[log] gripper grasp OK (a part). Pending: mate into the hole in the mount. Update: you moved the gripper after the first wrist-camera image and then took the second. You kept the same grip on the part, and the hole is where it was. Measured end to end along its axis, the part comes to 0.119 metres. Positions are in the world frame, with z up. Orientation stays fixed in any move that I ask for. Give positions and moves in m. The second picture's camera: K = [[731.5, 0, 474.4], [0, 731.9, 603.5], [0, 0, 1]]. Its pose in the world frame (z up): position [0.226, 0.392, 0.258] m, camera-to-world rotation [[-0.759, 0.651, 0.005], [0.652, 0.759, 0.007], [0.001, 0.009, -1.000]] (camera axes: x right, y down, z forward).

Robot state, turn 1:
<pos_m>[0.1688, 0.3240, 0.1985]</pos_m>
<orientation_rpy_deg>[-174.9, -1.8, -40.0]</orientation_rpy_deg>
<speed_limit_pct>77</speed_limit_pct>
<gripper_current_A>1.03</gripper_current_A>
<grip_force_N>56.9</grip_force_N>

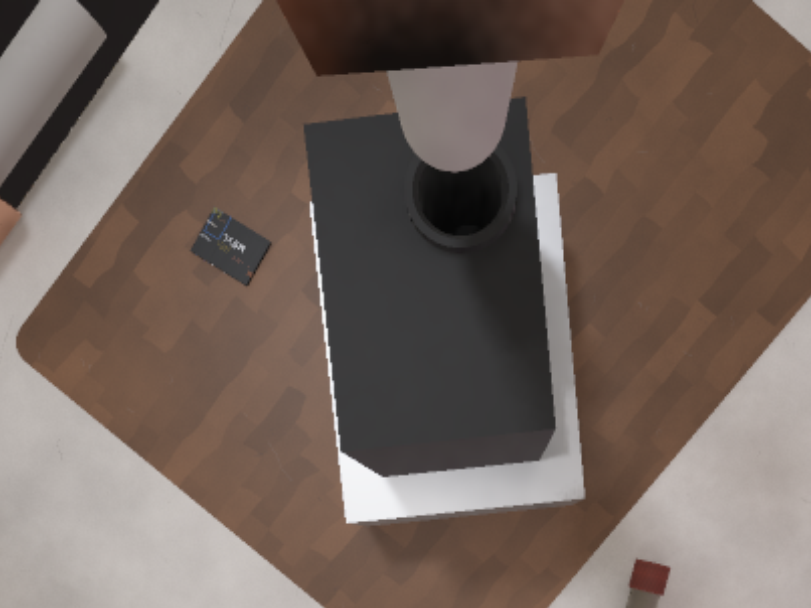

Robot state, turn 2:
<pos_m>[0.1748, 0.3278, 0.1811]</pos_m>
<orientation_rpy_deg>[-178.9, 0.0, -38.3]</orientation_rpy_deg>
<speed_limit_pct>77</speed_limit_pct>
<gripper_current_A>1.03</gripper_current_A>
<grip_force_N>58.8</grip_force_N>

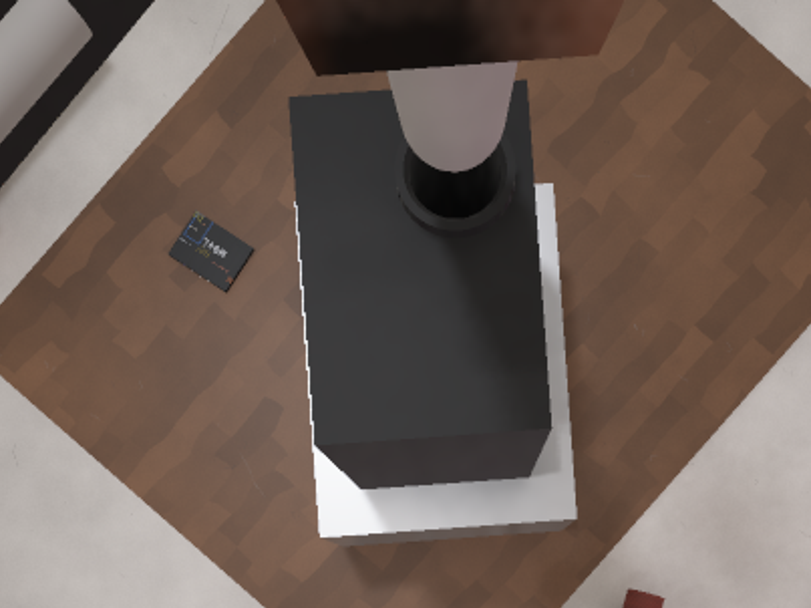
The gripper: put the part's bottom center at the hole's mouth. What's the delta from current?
[-0.0016, -0.0022, -0.0283]
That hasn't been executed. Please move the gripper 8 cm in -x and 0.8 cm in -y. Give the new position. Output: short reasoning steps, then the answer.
Now at [0.1748, 0.3278, 0.1811]
Move by [-0.0800, -0.0080, 0.0000]
x: 0.1748 - 0.0800 = 0.0948
y: 0.3278 - 0.0080 = 0.3198
z: 0.1811 + 0.0000 = 0.1811
=> [0.0948, 0.3198, 0.1811]
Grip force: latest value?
58.8 N
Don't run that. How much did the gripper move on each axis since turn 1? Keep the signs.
[0.0060, 0.0038, -0.0174]
